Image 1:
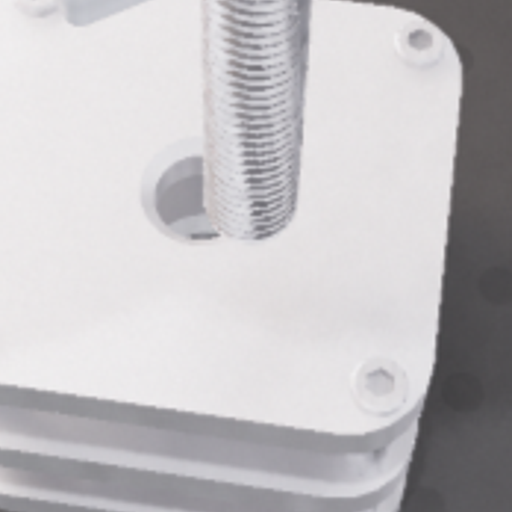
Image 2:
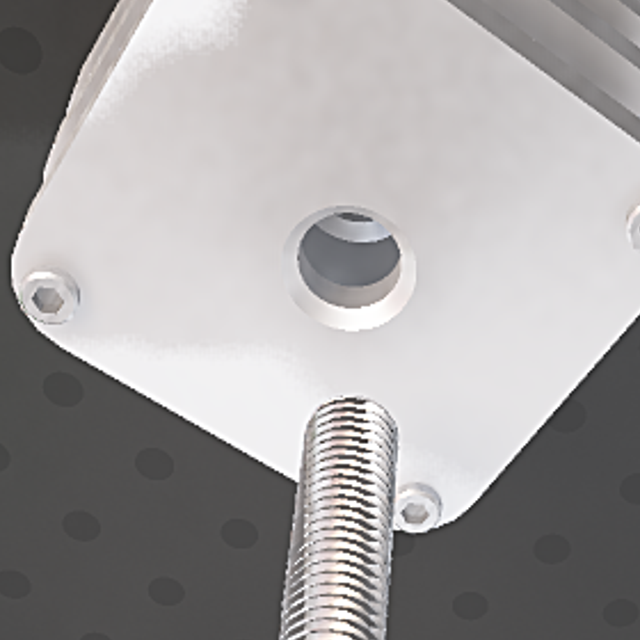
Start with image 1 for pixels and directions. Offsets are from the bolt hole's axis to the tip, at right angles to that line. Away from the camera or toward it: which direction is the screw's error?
Toward the camera.

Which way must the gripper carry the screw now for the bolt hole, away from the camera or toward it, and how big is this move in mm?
Away from the camera, 9.7 mm.

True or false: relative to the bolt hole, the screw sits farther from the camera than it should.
False

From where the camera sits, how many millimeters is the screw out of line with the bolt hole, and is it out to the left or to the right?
5.4 mm, to the right

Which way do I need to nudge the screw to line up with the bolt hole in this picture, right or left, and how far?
Left, 5.4 mm
